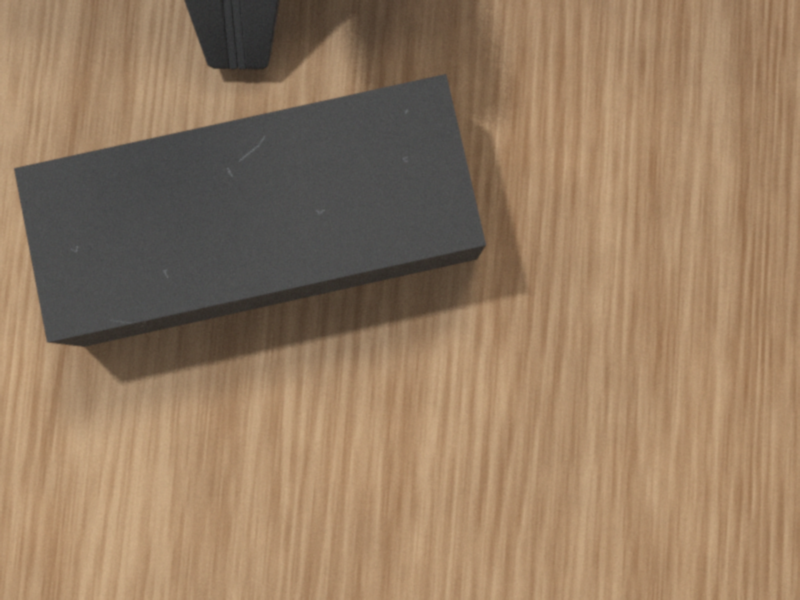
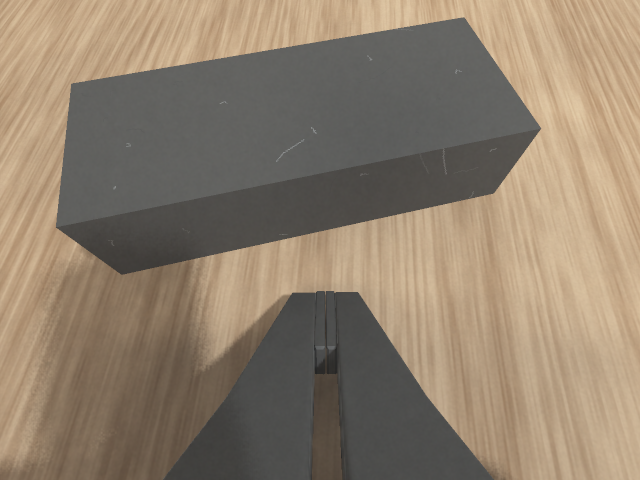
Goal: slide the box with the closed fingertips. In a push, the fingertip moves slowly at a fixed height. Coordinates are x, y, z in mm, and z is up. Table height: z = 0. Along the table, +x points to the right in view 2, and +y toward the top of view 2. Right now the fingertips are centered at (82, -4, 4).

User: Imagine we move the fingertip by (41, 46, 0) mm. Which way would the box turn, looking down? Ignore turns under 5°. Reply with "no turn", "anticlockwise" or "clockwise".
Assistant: anticlockwise
